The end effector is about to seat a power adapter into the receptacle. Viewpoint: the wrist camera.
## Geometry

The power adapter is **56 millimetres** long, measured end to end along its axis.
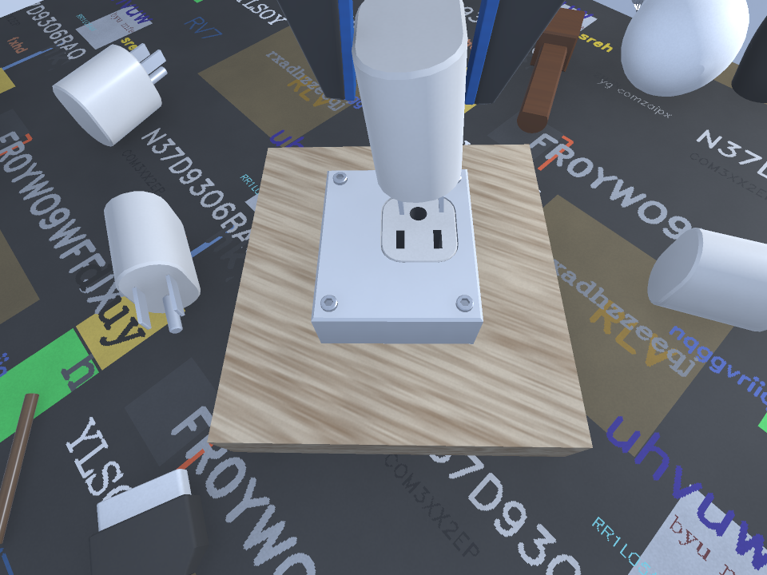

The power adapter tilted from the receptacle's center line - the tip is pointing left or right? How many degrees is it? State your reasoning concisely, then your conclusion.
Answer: Tip at (421, 194)
50 mm back along its center line: (410, 47)
If it were straight, that would be at (431, 47)
The difference has a component of 21.5 px left
At about 4.38 px/mm, that's 21.5 / 4.38 = 4.9 mm
Its back end leans asin(4.9 / 50) = 6° that way, so its tip points right
So: right, 6°

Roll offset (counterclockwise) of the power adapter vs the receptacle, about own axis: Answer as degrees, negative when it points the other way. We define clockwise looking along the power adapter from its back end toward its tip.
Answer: -1

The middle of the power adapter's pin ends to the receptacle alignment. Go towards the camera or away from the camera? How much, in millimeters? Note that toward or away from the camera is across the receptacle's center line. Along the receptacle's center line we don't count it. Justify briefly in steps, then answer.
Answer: Tip at (421, 194), receptacle at (418, 227)
Gap along the axis ≈ 9.3 mm
Pushed straight in, it lands at (420, 212)
Its miss has a component of 14.7 px away from the camera
Scale that way ≈ 2.29 px/mm
Offset = 14.7 / 2.29 = 6.4 mm
So: towards, 6.4 mm

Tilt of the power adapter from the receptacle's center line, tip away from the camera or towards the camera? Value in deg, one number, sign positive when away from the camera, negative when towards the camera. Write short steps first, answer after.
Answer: If it were straight, the power adapter would be seen about 41° from end-on
It's seen about 41° from end-on
Its back end leans 41 - 41 = 0°
So: 0
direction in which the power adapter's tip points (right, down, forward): [0.13, 0.48, 0.87]
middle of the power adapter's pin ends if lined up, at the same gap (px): (419, 209)
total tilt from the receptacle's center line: 6°
